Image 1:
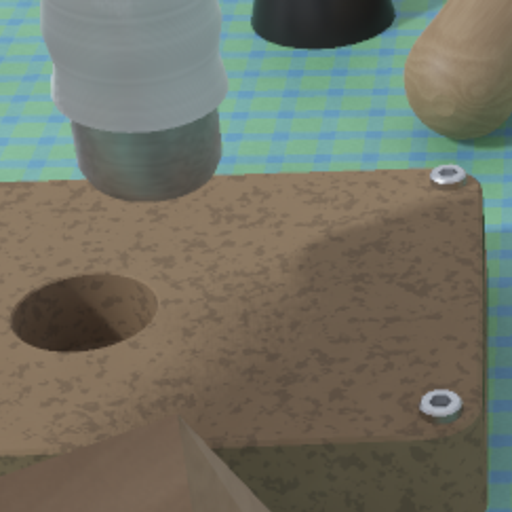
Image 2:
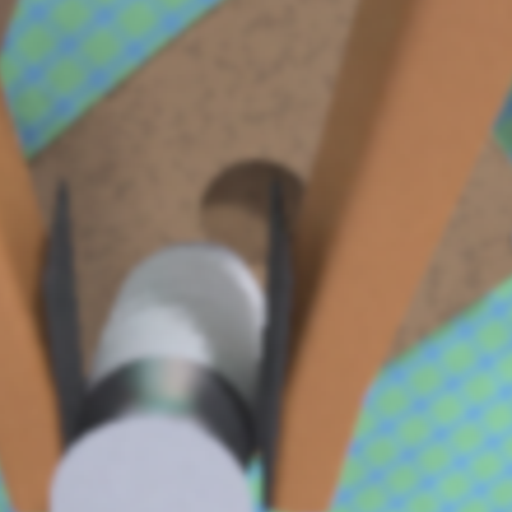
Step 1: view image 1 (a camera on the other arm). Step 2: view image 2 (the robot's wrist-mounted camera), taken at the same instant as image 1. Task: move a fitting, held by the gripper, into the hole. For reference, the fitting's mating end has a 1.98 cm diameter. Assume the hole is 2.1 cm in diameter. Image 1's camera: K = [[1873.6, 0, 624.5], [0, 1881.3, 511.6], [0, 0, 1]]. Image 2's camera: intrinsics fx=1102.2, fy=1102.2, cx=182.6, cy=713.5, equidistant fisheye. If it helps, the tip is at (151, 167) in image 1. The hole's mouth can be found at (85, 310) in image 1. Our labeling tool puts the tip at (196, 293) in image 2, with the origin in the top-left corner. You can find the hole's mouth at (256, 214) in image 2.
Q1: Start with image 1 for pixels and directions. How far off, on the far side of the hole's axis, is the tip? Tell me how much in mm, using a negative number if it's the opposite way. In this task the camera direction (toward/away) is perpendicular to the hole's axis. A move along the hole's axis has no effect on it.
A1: -4.5
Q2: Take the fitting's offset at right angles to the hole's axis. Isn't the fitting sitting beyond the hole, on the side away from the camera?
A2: No
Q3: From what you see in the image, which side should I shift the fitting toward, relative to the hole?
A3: The left
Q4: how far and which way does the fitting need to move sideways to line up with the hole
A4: 13.1 mm left
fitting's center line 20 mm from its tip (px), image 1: (134, 36)
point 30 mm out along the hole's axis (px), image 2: (267, 259)
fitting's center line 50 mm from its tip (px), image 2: (170, 414)
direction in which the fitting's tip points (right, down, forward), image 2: [0.07, -0.64, 0.77]
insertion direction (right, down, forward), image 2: [0.00, -0.64, 0.76]
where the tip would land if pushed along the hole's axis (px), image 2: (194, 254)
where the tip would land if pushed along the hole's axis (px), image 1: (178, 311)
